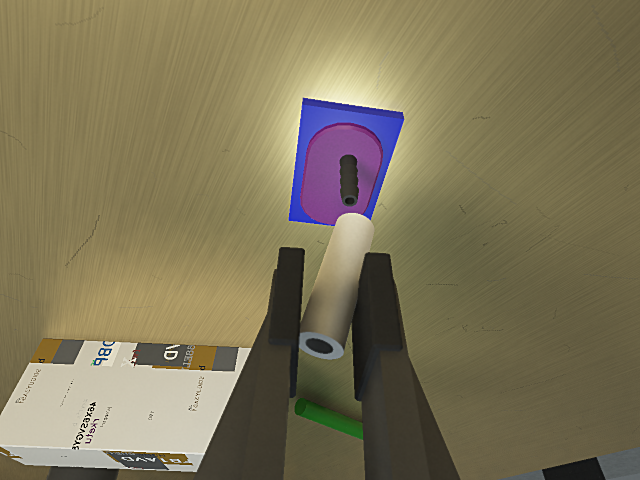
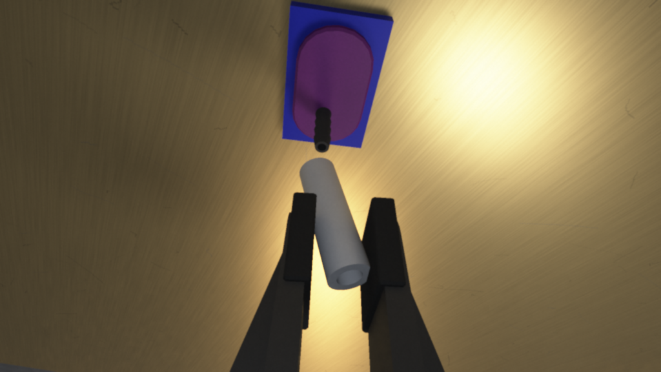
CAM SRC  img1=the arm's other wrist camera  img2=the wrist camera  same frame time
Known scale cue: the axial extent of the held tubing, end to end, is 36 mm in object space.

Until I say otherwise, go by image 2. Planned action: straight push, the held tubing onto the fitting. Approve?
Not yet. Tilt the held tubing's tail end 14 degrees left, pivoting on its leading end. Shift the held tubing 1.2 mm right. Then guide it straight on.
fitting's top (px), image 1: [349, 200]
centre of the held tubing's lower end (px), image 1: [355, 226]
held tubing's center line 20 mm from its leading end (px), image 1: [337, 285]
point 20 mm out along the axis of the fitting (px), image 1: [351, 254]
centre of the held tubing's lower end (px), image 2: [316, 170]
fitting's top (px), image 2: [321, 147]
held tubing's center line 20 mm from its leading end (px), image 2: [332, 222]
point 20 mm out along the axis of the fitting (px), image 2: [319, 192]
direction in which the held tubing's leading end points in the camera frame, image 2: [-0.23, -0.69, 0.69]
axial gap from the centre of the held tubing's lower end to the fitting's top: 10.7 mm
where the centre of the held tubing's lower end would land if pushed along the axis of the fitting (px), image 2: [318, 148]
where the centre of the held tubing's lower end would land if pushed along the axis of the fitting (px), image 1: [354, 200]
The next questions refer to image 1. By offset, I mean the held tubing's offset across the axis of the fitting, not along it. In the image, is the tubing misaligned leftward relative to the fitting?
No
